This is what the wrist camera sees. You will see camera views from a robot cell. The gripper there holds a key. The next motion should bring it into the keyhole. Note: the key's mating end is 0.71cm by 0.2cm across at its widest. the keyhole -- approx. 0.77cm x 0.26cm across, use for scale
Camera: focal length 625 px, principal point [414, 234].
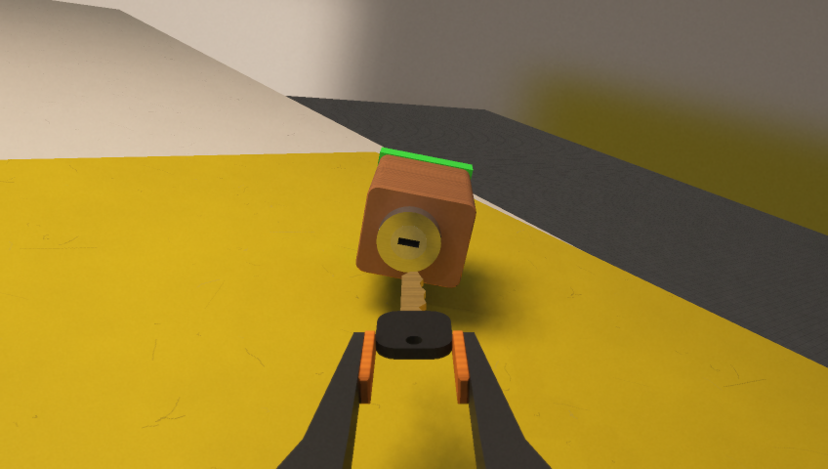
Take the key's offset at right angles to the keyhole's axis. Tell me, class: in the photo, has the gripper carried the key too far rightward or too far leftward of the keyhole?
It has carried it too far rightward.
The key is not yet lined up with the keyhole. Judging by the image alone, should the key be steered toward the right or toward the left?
Toward the left
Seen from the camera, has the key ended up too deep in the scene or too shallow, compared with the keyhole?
Too shallow
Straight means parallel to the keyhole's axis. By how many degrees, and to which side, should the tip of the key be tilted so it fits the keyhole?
2° to the right
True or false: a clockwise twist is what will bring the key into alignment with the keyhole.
True
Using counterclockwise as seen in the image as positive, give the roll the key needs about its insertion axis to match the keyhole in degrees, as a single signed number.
-11
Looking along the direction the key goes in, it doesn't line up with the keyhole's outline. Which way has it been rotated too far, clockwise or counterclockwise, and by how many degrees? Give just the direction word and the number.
counterclockwise 11
